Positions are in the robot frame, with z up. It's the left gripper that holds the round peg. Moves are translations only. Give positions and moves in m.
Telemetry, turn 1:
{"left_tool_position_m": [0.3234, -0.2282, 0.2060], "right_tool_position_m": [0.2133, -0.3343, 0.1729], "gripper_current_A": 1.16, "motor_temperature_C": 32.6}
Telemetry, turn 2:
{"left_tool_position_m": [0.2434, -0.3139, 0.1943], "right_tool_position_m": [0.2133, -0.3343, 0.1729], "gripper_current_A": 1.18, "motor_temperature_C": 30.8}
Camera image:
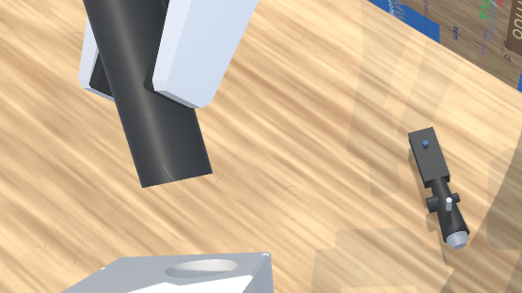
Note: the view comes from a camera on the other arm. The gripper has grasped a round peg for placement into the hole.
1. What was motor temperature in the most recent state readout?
30.8 C
